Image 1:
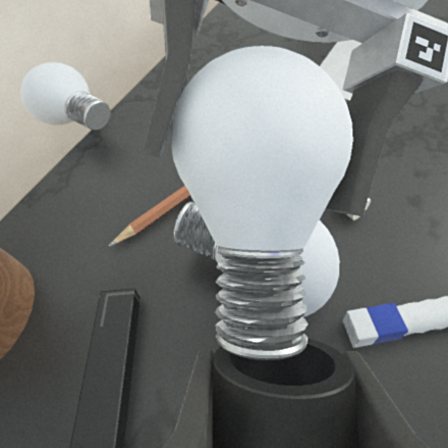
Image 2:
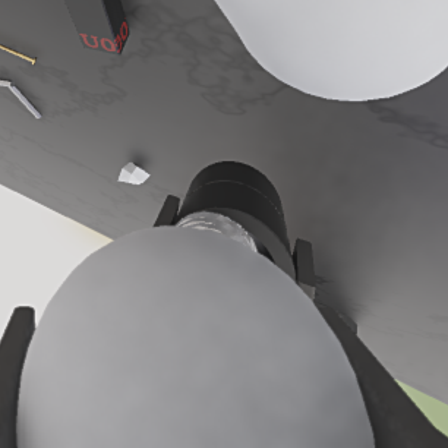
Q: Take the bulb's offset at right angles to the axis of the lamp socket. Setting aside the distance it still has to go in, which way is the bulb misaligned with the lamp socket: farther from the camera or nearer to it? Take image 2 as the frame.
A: Nearer

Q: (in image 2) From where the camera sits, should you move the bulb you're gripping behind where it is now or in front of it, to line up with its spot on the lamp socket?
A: Behind

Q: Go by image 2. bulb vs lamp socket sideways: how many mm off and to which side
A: 5 mm, left
